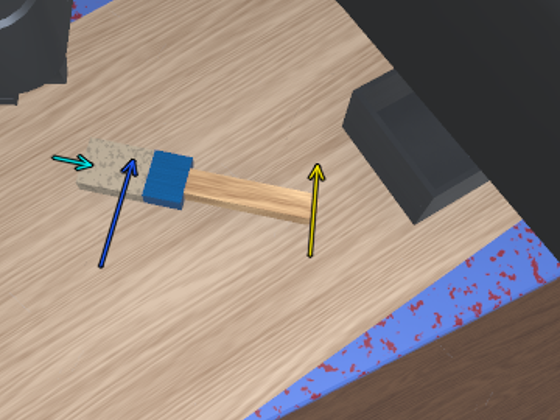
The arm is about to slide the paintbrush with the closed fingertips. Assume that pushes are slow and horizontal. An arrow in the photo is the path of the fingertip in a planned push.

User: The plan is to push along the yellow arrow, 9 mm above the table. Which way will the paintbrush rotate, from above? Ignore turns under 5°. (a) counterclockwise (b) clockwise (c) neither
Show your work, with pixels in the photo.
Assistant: The push goes from (310, 255) to (317, 166).
In the photo, it goes mostly up.
The center of mass is at (185, 183).
The push's line passes right of the center of mass.
Pushing up, right of the center of mass, turns it counterclockwise.
Answer: a
